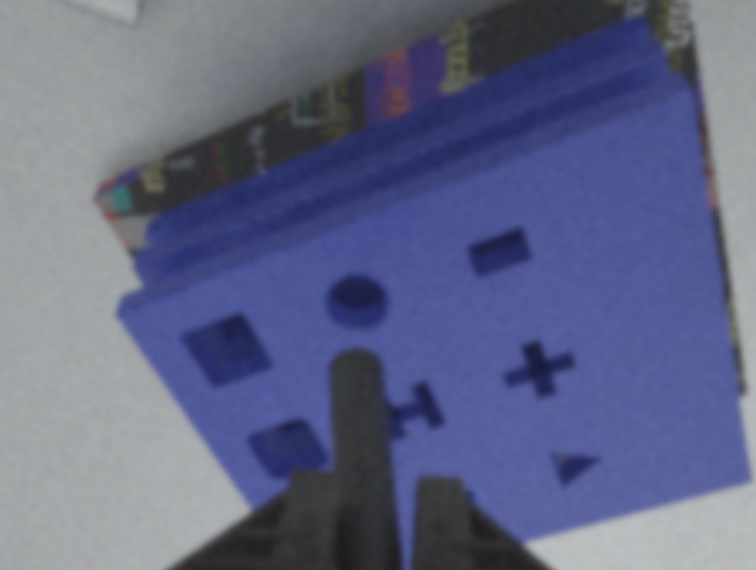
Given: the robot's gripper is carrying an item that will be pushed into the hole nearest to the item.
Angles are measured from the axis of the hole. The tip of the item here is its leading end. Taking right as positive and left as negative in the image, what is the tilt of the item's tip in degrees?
-3°
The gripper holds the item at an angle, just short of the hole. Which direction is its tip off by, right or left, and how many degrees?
Left, 3 degrees
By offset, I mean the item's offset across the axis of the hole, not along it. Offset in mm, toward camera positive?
2.5 mm
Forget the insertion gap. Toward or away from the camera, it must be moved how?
Away from the camera
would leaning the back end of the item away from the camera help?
no
